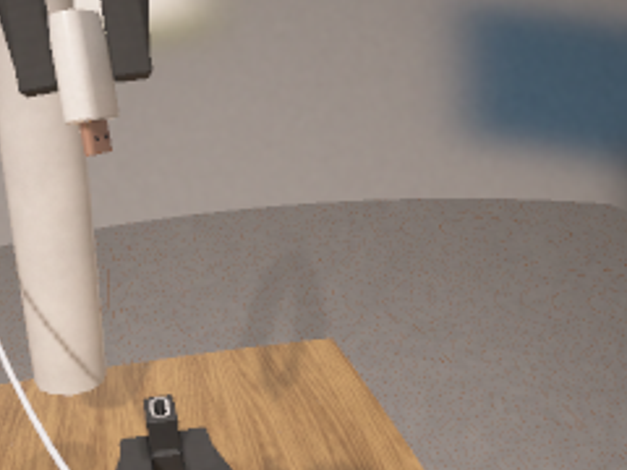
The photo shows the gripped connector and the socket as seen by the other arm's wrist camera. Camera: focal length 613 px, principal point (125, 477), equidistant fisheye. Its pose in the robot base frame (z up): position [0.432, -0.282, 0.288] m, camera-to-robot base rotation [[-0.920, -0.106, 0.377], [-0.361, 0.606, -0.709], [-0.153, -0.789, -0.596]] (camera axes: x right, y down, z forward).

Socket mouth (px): (159, 407)
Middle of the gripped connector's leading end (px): (98, 153)
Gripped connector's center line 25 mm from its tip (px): (78, 36)
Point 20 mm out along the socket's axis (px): (148, 329)
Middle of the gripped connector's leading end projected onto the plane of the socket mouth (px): (142, 417)
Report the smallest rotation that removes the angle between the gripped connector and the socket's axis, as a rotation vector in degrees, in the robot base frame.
[0, 0, 0]
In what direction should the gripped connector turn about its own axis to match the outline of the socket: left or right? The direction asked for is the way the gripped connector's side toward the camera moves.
Right
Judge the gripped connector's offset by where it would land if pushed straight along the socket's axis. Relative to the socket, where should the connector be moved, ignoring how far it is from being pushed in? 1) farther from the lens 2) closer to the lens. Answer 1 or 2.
1
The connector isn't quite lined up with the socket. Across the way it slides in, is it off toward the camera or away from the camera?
toward
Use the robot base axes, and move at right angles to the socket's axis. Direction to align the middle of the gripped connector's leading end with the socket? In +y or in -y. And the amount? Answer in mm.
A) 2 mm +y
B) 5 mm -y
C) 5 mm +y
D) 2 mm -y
B
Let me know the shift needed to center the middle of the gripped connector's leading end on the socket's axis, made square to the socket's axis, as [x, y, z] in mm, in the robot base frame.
[-2.4, -5.5, -0.3]
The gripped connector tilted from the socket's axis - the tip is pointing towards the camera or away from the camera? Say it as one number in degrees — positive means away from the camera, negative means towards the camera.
-1
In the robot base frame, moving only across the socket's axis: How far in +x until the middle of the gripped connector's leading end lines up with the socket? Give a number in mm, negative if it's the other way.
-2
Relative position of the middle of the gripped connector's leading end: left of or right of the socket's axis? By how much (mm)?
Left, 4 mm
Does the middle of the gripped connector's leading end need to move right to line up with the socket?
Yes
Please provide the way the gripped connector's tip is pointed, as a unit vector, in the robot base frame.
[-0.03, 0.07, -1.00]
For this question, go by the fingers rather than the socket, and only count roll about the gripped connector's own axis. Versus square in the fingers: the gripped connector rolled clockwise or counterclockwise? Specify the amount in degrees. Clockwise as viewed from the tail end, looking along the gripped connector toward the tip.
Hard to tell from this view: somewhere between 51 degrees clockwise and 22 degrees clockwise. A closer look or another angle would help.
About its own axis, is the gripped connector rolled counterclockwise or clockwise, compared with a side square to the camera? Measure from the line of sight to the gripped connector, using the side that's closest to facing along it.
Clockwise
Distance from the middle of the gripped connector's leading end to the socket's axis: 6 mm
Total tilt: 1 degree
